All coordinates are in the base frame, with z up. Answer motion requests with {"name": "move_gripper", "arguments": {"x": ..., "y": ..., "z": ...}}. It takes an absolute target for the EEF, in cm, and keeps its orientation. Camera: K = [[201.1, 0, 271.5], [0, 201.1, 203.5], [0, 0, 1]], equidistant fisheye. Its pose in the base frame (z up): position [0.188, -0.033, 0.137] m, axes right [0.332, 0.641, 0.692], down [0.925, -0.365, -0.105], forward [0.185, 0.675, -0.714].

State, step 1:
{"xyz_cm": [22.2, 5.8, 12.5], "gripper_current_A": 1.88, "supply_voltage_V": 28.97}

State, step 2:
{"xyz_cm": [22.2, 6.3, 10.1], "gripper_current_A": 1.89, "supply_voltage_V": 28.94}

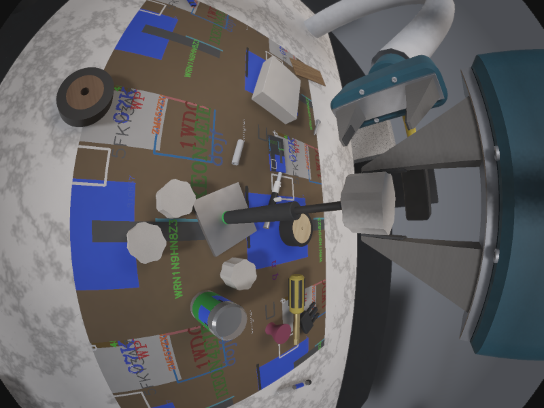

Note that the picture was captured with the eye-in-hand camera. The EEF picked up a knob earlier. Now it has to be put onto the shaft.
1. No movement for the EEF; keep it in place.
{"name": "move_gripper", "arguments": {"x": 22.2, "y": 6.3, "z": 10.1}}
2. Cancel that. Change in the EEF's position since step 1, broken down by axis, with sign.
[0.0, 0.5, -2.4]
